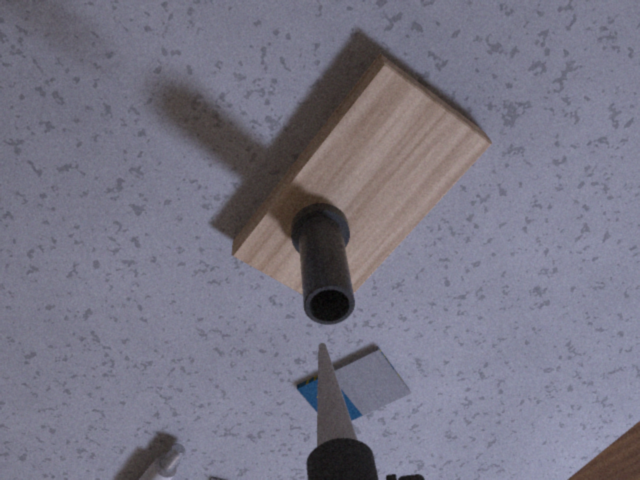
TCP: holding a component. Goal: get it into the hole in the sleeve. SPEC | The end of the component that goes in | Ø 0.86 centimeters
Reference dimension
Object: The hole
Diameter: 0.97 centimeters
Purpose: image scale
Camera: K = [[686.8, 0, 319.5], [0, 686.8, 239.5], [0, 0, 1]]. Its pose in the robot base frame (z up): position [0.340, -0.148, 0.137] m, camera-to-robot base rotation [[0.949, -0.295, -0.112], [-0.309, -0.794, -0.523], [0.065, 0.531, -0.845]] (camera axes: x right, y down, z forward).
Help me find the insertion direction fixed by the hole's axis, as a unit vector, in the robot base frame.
[0.00, 0.00, -1.00]
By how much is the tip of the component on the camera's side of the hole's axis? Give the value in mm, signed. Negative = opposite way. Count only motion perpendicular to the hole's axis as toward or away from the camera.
-1
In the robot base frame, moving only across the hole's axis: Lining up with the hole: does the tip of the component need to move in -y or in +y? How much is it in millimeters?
0 mm
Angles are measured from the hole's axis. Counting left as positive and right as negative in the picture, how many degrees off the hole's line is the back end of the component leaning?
-2.0°
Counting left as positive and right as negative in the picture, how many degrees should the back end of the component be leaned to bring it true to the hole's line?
2.0°
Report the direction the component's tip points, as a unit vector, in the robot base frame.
[-0.03, 0.03, -1.00]
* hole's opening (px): (329, 305)
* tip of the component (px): (322, 345)
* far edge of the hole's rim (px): (331, 321)
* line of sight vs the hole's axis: 37.9°
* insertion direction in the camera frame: [-0.07, -0.53, 0.84]
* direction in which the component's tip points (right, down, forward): [-0.10, -0.55, 0.83]
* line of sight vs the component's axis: 42.5°
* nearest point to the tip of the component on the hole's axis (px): (333, 340)
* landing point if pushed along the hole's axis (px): (318, 310)
